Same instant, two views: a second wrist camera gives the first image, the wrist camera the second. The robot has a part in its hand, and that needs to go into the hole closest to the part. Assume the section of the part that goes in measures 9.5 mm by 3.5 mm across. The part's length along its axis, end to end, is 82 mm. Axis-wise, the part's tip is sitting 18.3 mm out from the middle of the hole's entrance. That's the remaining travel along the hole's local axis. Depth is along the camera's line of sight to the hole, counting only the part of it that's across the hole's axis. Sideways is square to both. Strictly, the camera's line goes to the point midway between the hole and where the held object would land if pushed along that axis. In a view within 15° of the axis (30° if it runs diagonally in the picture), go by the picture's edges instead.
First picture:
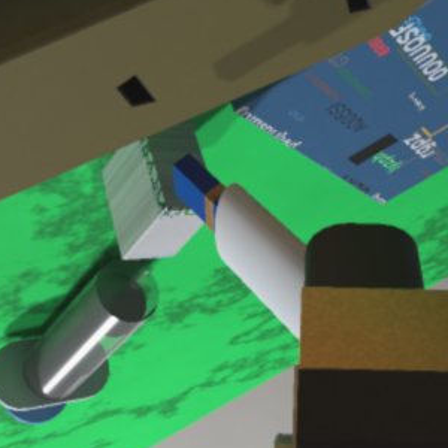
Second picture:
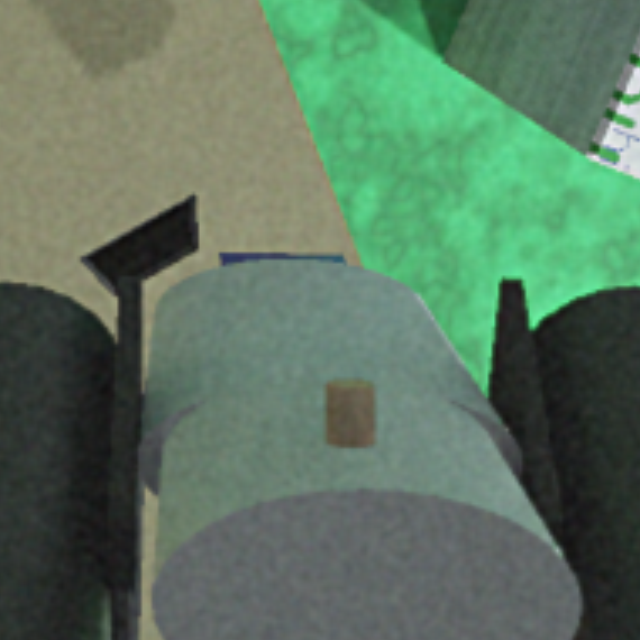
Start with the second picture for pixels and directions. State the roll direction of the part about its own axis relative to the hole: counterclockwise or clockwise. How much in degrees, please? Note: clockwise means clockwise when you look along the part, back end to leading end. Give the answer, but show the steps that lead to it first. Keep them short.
Across its leading end, its midline runs from (223, 276) to (338, 276)
Matched to the hole, that would run from (228, 301) to (332, 251)
So it's rolled about 25° clockwise
Final answer: 25° clockwise

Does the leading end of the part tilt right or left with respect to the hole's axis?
right

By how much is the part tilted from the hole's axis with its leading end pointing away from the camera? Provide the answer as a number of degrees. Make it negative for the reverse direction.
26

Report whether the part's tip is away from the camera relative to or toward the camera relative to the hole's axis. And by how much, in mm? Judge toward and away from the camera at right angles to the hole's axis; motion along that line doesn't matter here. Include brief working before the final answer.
The second picture: leading end at (280, 276), hole at (147, 249)
The first picture: leading end at (181, 175), hole at (135, 93)
Let g be the gap along the axis, d the offset away from the second picture's camera, and s the offset to the right in the second picture
s ≈ 6.3 mm
In the second picture it looks 8.4 mm out along the axis: 0.51 g + 0.86 d - 0.03 s = 8.4
In the first picture it looks 17.8 mm out along the axis: 0.82 g + 0.3 d + 0.5 s = 17.8
Solving: g = 18.1 mm, d = -0.8 mm
Final answer: 0.8 mm toward

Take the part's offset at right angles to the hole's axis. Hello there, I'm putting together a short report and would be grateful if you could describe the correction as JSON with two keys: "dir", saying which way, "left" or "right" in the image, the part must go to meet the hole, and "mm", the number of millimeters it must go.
{"dir": "left", "mm": 6.3}

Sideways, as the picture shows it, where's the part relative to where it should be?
Too far right
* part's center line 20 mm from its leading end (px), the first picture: (240, 232)
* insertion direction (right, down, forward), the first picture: [-0.36, -0.76, 0.54]
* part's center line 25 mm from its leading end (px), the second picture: (296, 334)
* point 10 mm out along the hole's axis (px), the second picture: (190, 298)
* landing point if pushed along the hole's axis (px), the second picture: (194, 188)
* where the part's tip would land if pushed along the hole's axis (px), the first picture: (158, 100)

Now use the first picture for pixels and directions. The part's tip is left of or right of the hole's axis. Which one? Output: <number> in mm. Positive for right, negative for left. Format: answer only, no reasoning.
4.0
